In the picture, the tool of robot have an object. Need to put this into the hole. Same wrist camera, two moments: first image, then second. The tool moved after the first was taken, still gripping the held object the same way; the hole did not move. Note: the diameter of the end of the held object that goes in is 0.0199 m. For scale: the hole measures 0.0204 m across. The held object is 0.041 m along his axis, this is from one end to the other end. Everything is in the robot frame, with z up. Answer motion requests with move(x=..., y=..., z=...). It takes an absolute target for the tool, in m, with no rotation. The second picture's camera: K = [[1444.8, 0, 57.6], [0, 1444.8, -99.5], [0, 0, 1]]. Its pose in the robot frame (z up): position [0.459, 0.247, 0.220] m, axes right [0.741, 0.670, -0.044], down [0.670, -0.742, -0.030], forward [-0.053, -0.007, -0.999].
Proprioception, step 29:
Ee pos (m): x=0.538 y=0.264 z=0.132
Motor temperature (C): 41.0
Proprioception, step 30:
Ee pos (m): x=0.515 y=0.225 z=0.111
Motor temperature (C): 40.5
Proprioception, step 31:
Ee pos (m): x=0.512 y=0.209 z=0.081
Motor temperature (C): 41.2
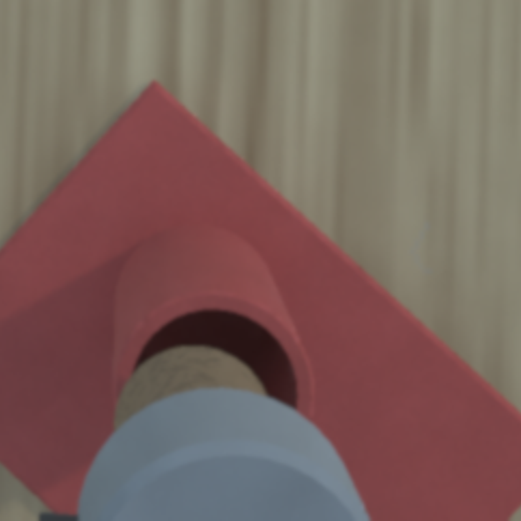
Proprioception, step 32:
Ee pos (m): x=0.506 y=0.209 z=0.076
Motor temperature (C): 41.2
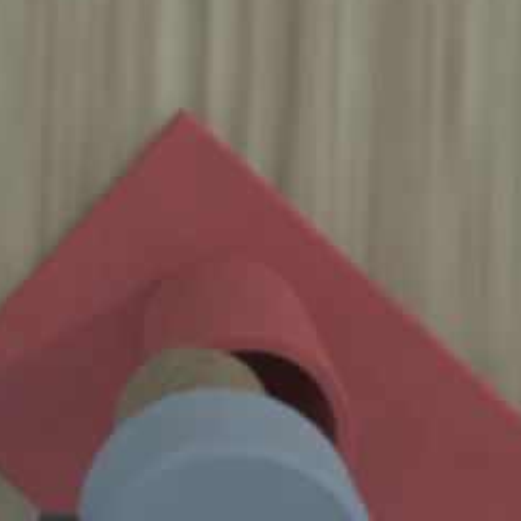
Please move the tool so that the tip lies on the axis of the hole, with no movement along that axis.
move(x=0.513, y=0.212, z=0.076)

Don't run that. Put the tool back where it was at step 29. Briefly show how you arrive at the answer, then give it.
Now at x=0.506 y=0.209 z=0.076
Move by x=0.032 y=0.055 z=0.056
x: 0.506 + 0.032 = 0.538
y: 0.209 + 0.055 = 0.264
z: 0.076 + 0.056 = 0.132
So: move(x=0.538, y=0.264, z=0.132)
